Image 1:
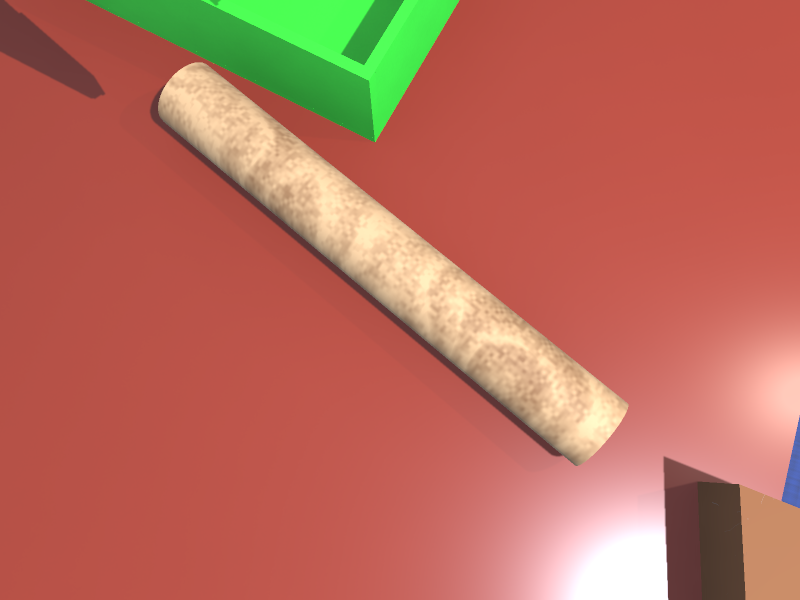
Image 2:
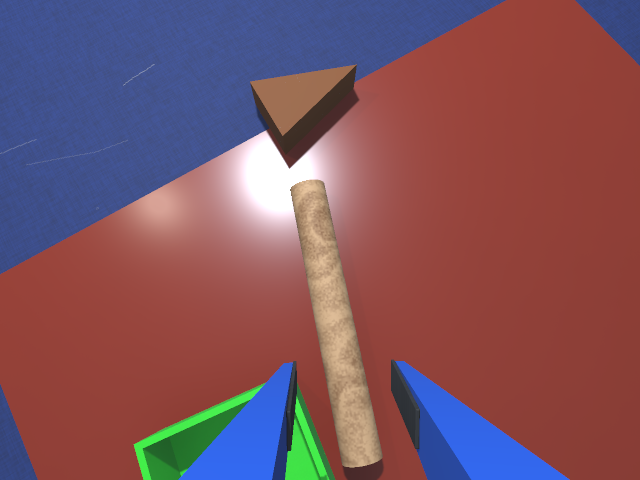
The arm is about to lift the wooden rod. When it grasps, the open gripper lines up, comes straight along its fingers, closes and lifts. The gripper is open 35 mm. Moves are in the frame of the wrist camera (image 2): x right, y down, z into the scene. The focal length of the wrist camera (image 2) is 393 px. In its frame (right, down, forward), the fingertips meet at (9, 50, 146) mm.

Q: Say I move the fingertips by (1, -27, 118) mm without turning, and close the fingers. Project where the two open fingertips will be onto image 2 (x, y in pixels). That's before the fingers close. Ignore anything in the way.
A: (308, 275) and (360, 275)

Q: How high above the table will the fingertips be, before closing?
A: 27 mm

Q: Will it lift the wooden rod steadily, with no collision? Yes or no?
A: No

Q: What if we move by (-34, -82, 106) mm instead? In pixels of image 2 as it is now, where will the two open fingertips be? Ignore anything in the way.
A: (253, 191) and (307, 190)

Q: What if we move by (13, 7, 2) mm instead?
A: (332, 393) and (424, 391)

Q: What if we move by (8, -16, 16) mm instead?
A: (317, 322) and (402, 321)

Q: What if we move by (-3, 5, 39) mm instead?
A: (296, 358) and (370, 357)
